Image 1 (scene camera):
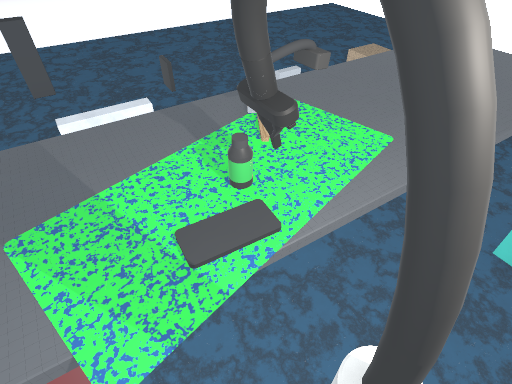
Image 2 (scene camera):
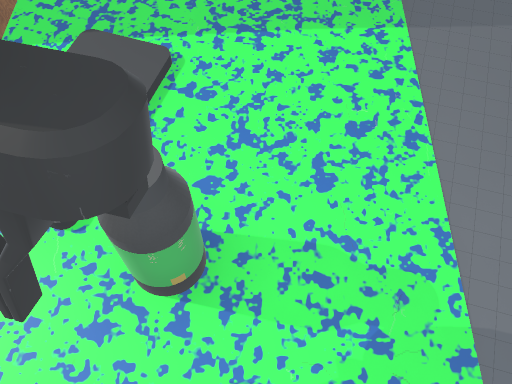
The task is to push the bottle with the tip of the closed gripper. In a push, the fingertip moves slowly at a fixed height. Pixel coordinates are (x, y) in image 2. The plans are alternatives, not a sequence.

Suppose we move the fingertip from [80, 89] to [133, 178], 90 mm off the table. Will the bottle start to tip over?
Yes.

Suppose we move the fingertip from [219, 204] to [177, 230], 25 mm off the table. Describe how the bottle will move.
It slides along, and stays upright.
